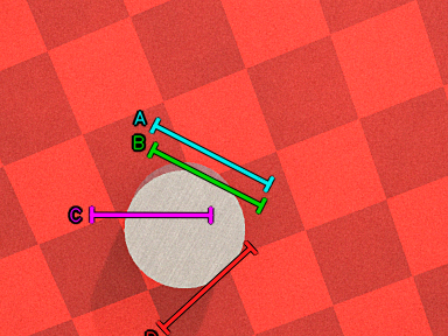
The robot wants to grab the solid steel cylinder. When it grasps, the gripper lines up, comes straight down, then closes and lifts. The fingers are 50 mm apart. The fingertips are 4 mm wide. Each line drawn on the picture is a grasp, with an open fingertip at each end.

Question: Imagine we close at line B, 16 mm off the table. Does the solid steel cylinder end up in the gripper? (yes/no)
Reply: no
